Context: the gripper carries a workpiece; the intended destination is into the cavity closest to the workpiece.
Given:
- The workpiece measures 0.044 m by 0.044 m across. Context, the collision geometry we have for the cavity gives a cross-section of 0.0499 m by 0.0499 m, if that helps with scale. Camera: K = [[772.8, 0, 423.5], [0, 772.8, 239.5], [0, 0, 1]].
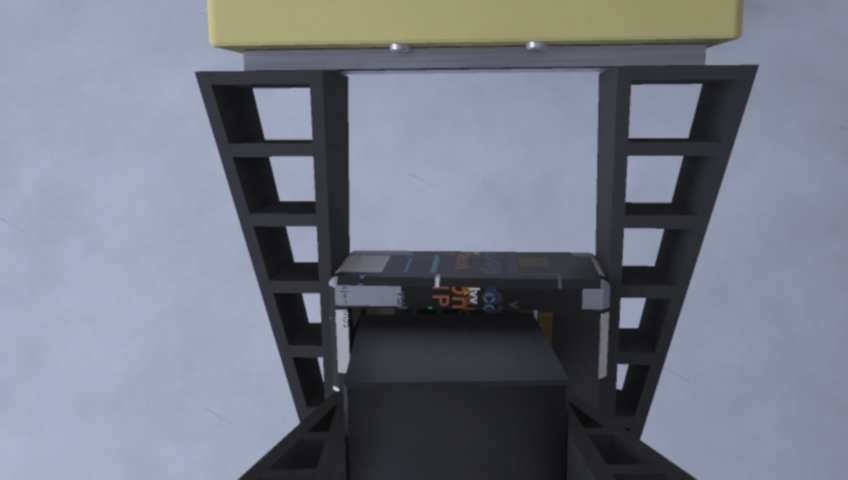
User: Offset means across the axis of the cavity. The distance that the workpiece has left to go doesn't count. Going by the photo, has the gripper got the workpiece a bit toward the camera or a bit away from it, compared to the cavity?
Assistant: A bit toward the camera, 2.9 mm.
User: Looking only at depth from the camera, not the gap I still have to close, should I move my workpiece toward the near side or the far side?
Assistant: Toward the far side.
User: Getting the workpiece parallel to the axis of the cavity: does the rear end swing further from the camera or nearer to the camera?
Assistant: further
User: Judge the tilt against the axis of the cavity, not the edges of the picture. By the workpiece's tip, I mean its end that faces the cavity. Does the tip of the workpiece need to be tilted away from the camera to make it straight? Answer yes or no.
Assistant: no
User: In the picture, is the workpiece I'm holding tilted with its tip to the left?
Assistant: Yes
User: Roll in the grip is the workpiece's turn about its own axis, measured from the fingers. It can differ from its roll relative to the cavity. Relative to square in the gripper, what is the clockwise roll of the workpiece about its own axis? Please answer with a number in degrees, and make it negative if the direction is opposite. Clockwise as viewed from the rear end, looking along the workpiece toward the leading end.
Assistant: 0
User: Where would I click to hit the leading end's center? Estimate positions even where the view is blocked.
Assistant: (447, 393)
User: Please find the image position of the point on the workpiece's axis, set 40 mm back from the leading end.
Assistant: (454, 465)
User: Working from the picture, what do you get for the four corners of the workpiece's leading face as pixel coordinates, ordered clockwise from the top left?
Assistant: (363, 316), (529, 314), (527, 468), (367, 470)
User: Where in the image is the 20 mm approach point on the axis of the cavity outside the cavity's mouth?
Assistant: (437, 433)
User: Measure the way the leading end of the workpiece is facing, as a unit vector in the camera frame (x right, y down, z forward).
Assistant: [-0.01, -0.18, 0.98]
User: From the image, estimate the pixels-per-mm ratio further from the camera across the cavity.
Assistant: 3.5
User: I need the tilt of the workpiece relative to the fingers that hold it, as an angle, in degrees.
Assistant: 0 degrees
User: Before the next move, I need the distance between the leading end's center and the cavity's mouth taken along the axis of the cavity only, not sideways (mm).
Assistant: 3.4 mm
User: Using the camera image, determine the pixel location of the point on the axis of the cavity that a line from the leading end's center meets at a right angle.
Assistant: (442, 403)
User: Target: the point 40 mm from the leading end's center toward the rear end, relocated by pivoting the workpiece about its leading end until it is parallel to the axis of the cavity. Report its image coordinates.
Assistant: (435, 473)
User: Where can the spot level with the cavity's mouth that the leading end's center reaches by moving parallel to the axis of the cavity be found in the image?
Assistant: (447, 388)
